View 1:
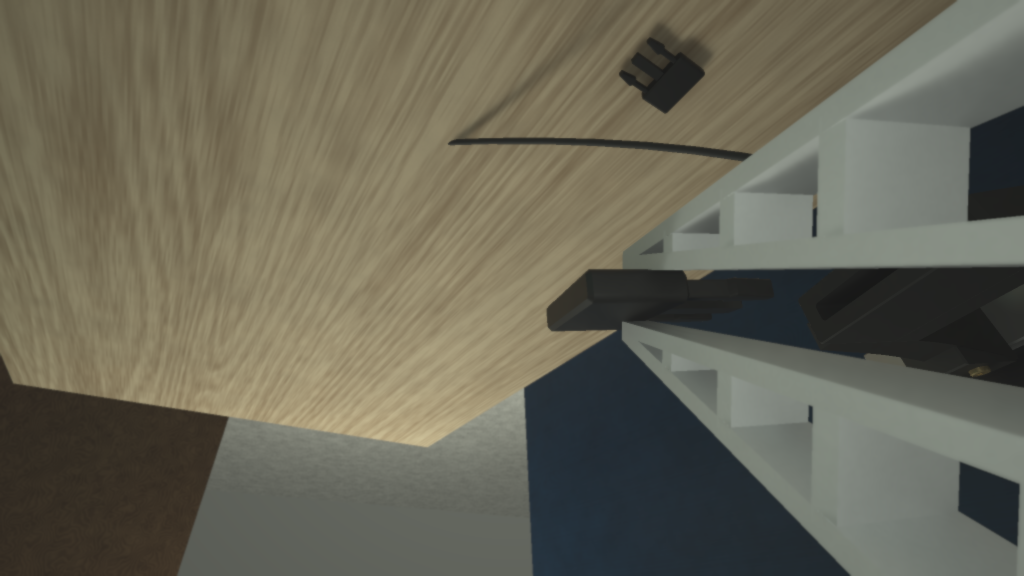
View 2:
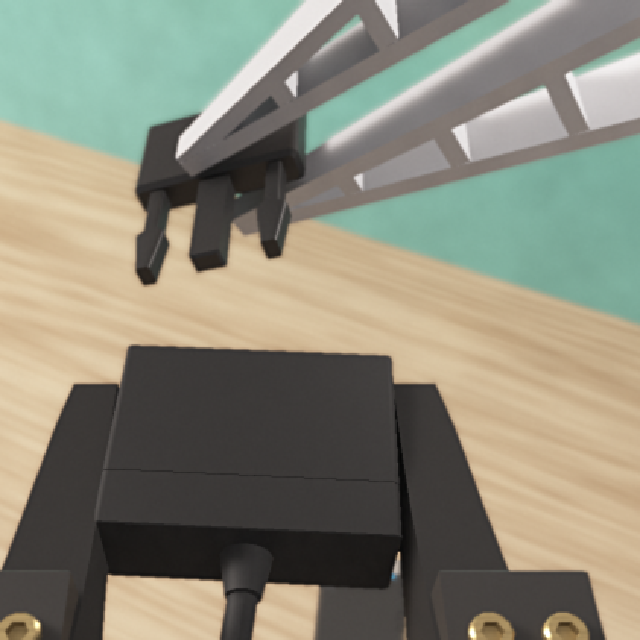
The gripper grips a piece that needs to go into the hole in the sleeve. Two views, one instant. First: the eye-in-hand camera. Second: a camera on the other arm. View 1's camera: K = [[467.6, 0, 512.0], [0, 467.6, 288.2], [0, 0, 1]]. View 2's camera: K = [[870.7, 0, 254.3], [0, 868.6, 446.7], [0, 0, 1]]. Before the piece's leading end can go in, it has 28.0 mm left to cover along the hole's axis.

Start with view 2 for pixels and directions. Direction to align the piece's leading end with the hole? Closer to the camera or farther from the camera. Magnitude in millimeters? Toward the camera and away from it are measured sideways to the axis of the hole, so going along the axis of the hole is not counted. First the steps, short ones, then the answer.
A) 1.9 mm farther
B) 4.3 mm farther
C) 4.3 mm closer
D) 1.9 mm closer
View 2: tip at [207, 263], hole at [259, 380]
View 1: tip at [735, 302], hole at [862, 280]
Let g be the gap along the axis, d the offset away from view 2's camera, and s the offset to the right in view 2
s ≈ -10.6 mm
In view 2 it looks 20.0 mm out along the axis: 0.75 g - 0.66 d - 0.03 s = 20.0
In view 1 it looks 25.7 mm out along the axis: 0.67 g + 0.48 d - 0.57 s = 25.7
Solving: g = 28.0 mm, d = 1.9 mm
Final answer: D

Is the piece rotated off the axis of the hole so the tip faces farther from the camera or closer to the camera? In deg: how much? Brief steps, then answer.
Tip at [207, 263]
20 mm back along its center line: [216, 193]
If it were straight, that would be at [216, 193]
The difference has a component of 0.0 px farther from the camera
At about 4.34 px/mm, that's 0.0 / 4.34 = 0.0 mm
Its back end leans asin(0.0 / 20) = 0° that way
Final answer: 0°

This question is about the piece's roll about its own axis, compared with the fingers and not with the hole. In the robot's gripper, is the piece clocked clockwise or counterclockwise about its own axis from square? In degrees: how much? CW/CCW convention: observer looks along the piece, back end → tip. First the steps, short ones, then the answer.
Across its tip, its midline runs from [138, 278] to [279, 247]
Square in the fingers, that would run from [150, 293] to [269, 230]
So it's rolled about 18° counterclockwise
Final answer: counterclockwise, 18°

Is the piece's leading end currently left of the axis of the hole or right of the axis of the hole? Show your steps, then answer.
Tip at [207, 263], hole at [259, 380]
Gap along the axis ≈ 28.0 mm
Pushed straight in, it lands at [191, 381]
Its miss has a component of 67.2 px left
Scale that way ≈ 6.36 px/mm
Offset = 67.2 / 6.36 = 10.6 mm
Final answer: left

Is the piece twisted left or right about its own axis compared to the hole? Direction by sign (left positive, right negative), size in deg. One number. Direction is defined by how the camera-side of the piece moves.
18

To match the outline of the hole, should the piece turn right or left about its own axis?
right
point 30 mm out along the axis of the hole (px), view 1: [754, 281]
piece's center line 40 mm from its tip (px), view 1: [584, 304]
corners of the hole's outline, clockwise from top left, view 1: [814, 305], [909, 231], [924, 250], [823, 321]
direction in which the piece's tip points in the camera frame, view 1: [0.98, -0.01, 0.19]
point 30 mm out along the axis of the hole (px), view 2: [268, 253]
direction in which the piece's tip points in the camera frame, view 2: [-0.06, 0.80, -0.60]
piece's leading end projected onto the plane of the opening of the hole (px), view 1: [829, 301]

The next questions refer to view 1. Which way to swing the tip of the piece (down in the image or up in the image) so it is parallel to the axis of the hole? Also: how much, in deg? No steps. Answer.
0°
